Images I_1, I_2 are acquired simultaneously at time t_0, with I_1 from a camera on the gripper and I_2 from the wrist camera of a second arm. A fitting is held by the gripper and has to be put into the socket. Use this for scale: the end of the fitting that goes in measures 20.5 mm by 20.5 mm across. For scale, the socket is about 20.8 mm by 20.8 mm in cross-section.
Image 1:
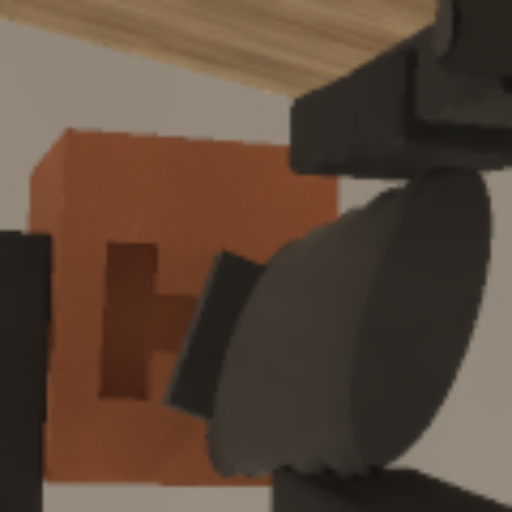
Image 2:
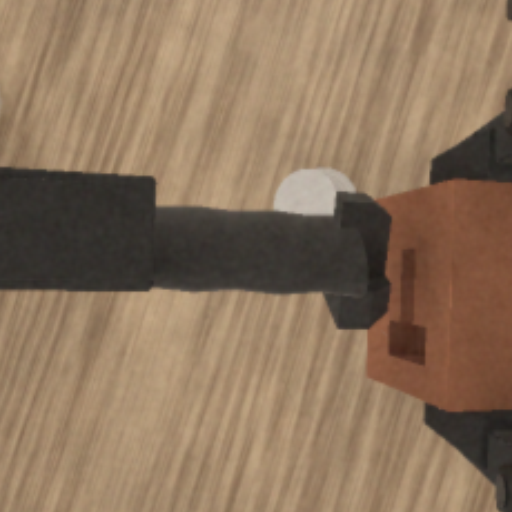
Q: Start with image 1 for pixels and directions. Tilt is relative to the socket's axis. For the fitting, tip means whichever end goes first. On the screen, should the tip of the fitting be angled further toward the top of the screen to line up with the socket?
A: Yes
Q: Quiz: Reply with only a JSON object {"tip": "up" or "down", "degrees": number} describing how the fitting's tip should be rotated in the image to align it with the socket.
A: {"tip": "up", "degrees": 4}
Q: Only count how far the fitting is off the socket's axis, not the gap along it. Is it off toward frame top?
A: No
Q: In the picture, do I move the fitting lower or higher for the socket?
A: Move it higher in the picture.
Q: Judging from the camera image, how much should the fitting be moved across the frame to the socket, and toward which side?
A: 8.8 mm toward the left
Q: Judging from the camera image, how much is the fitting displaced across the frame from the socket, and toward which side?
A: 8.8 mm toward the right
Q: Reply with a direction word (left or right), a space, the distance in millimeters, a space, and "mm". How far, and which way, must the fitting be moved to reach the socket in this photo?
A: left 8.8 mm
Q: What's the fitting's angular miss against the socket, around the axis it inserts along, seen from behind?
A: 18 degrees clockwise
